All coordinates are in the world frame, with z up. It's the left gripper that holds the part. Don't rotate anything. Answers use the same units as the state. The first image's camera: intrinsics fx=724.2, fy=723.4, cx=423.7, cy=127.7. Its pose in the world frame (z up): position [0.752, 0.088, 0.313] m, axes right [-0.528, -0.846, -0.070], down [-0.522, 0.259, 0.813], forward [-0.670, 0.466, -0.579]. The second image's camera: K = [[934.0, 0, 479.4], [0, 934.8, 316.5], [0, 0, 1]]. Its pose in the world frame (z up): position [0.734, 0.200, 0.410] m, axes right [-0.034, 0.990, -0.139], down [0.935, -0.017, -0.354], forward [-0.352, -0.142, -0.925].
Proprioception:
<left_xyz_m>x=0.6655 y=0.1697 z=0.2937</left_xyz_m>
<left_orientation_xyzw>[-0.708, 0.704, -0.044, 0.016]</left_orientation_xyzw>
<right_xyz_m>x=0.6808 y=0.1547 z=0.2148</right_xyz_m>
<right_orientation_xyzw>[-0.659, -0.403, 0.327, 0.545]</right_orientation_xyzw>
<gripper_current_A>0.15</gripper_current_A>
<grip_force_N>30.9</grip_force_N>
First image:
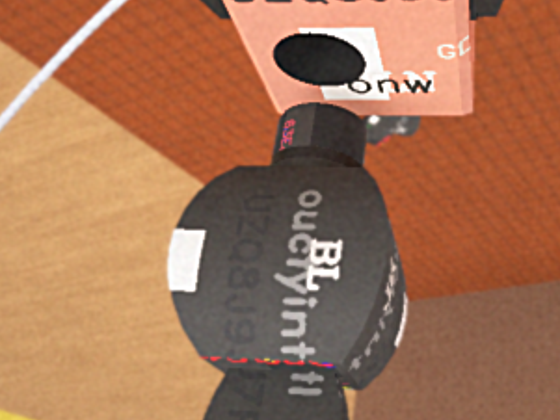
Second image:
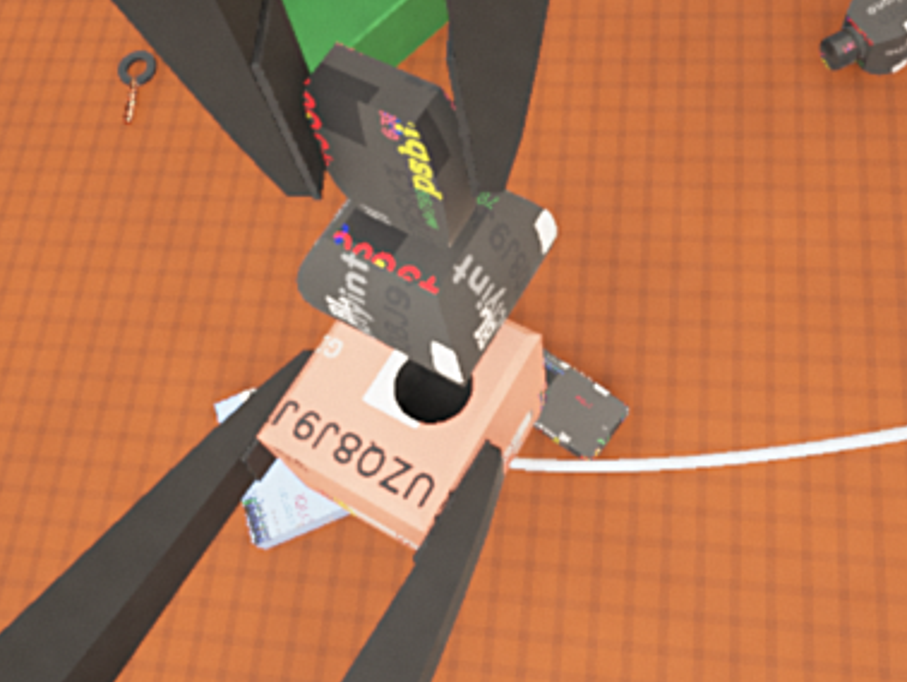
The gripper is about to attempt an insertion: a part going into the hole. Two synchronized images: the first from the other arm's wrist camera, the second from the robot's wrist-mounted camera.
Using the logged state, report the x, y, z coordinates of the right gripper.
x=0.6808 y=0.1547 z=0.2148

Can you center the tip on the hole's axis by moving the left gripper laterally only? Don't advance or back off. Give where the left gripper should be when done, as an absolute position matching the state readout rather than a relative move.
x=0.6734 y=0.1656 z=0.2945
